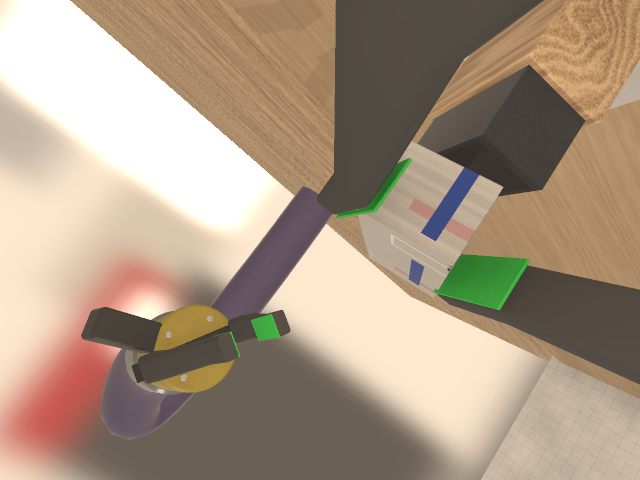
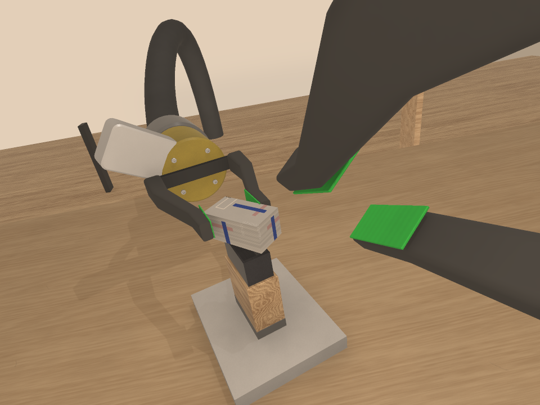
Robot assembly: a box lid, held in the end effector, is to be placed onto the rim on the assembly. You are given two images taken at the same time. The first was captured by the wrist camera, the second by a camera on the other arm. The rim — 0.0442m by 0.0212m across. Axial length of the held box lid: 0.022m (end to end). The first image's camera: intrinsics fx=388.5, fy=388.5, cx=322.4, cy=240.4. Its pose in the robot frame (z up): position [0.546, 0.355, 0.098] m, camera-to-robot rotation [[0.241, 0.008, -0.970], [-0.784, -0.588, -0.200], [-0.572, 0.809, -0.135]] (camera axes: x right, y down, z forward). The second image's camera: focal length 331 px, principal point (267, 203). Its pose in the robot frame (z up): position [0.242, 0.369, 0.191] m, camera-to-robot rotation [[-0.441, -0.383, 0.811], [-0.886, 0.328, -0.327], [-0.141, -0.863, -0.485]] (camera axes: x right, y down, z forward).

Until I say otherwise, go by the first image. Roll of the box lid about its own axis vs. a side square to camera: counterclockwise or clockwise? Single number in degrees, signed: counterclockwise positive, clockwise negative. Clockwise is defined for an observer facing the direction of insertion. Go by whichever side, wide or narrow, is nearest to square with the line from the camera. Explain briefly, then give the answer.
Across its leading end, its midline runs from (404, 179) to (482, 221)
Square to the camera, that would run from (404, 177) to (480, 223)
So it's rolled about 7° counterclockwise
Answer: 7
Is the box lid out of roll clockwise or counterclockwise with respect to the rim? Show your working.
Across its leading end, its midline runs from (404, 179) to (482, 221)
Matched to the rim, that would run from (409, 172) to (472, 225)
So it's rolled about 30° counterclockwise
Answer: Counterclockwise
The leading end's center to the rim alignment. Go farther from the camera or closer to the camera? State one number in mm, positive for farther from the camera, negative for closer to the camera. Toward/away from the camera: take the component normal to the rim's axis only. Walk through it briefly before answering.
The first image: leading end at (441, 199), rim at (459, 176)
The second image: leading end at (244, 235), rim at (244, 242)
Let g be the gap along the axis, d the offset away from the first image's camera, and s the offset to the right in the first image
s ≈ -0.6 mm
In the first image it looks 8.3 mm out along the axis: 0.9 g + 0.44 d = 8.3
In the second image it looks 5.3 mm out along the axis: 0.82 g - 0.45 d + 0.36 s = 5.3
Solving: g = 8.0 mm, d = 2.4 mm
Answer: -2.4
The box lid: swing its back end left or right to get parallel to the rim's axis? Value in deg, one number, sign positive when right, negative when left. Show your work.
Leading end at (441, 199)
20 mm back along its center line: (405, 254)
If it were straight, that would be at (405, 254)
The difference has a component of 0.0 px right
At about 3.47 px/mm, that's 0.0 / 3.47 = 0.0 mm
Its back end leans asin(0.0 / 20) = 0° that way
Answer: 0
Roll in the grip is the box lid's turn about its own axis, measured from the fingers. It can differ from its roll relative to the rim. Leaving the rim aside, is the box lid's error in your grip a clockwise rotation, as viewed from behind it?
No
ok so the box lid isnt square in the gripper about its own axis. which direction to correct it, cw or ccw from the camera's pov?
cw
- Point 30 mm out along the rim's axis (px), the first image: (404, 259)
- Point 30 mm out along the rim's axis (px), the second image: (237, 209)
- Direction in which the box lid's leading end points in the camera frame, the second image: [0.14, 0.86, 0.48]
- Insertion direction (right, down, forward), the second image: [0.14, 0.86, 0.48]
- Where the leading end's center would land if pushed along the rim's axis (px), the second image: (246, 244)
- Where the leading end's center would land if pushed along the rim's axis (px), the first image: (455, 178)
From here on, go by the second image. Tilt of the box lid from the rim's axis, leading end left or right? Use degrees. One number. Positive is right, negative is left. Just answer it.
0
